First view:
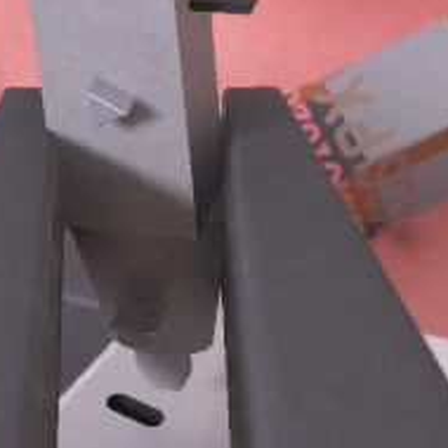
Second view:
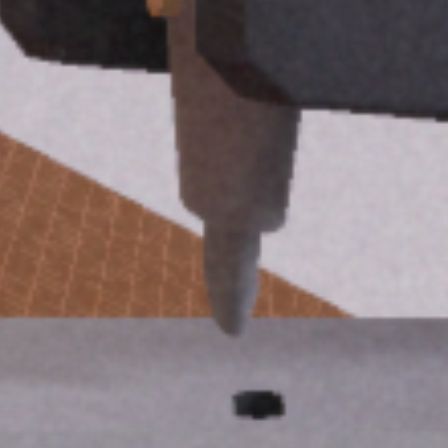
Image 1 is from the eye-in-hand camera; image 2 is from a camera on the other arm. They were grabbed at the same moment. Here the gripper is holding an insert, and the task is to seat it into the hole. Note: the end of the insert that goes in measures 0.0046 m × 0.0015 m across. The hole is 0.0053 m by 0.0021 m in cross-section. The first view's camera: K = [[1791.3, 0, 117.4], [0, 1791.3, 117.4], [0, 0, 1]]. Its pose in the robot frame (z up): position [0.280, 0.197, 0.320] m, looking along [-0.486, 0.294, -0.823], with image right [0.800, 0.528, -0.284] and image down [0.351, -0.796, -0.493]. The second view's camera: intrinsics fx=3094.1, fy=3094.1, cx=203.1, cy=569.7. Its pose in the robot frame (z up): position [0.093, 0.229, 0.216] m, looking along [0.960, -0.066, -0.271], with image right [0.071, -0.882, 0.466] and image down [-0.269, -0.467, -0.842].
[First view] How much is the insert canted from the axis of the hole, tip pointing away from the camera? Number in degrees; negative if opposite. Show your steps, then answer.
If it were straight, the insert would be seen about 45° from end-on
It's seen about 47° from end-on
Its back end leans 47 - 45 = 2° further from the camera, so its tip points nearer to the camera
=> -2
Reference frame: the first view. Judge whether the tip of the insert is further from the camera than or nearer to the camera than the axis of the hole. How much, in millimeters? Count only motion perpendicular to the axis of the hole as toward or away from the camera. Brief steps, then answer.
The first view: tip at (166, 386), hole at (135, 409)
The second view: tip at (229, 326), hole at (258, 404)
Let g be the gap along the axis, d the offset away from the first view's camera, and s the offset to the right in the first view
s ≈ 2.5 mm
In the first view it looks 1.9 mm out along the axis: 0.7 g + 0.71 d - 0.01 s = 1.9
In the second view it looks 3.3 mm out along the axis: 0.98 g - 0.12 d + 0.18 s = 3.3
Solving: g = 2.9 mm, d = -0.1 mm
=> Nearer, 0.1 mm
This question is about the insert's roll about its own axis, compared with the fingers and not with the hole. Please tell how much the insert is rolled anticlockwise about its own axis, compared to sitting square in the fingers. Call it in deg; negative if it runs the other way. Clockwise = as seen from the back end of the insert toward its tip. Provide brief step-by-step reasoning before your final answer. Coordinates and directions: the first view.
Across its tip, its midline runs from (150, 383) to (182, 388)
Square in the fingers, that would run from (150, 387) to (183, 384)
So it's rolled about 18° clockwise
=> -18
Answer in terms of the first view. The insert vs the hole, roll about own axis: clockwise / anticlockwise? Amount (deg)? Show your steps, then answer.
Across its tip, its midline runs from (150, 383) to (182, 388)
Matched to the hole, that would run from (152, 381) to (180, 391)
So it's rolled about 15° anticlockwise
=> Anticlockwise, 15°
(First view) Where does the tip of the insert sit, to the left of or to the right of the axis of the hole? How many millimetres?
Right, 2.5 mm
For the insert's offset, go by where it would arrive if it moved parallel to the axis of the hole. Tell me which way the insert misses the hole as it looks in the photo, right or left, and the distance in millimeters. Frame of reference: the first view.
Right, 2.5 millimeters
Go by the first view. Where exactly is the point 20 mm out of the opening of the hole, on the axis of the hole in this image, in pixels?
(135, 219)
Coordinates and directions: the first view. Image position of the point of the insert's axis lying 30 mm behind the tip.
(129, 73)
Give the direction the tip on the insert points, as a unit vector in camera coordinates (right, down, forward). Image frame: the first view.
[0.10, 0.82, 0.56]
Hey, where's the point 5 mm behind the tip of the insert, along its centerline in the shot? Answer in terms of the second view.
(232, 211)
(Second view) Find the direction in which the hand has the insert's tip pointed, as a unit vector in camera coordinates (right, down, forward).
[-0.02, 0.93, 0.37]
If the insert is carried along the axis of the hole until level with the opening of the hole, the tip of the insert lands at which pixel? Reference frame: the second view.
(228, 393)
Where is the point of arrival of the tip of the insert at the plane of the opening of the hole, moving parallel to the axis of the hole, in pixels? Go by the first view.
(166, 411)
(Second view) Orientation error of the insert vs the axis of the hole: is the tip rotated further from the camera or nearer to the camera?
Further
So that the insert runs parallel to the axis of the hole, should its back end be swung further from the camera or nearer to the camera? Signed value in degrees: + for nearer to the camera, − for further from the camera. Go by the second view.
-6
